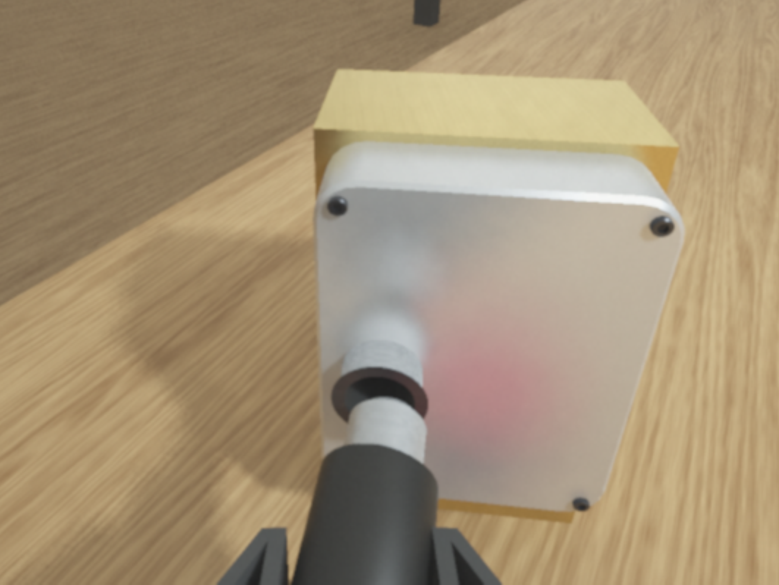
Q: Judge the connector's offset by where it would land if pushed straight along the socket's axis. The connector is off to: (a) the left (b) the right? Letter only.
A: b
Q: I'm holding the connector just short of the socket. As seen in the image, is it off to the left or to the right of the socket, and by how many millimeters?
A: To the right, 2.3 mm
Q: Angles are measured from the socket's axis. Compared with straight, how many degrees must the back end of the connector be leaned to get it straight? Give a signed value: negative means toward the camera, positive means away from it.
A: -2°
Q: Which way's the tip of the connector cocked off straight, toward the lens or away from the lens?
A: Toward
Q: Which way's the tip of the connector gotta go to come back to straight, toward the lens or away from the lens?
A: Away
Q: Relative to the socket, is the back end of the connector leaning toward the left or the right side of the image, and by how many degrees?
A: Toward the left side, 5 degrees
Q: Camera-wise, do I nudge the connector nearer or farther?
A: farther
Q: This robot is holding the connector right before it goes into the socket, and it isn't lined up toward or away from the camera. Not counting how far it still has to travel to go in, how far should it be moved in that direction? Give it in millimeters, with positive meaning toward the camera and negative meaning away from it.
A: -5.6 mm
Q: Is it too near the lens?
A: Yes
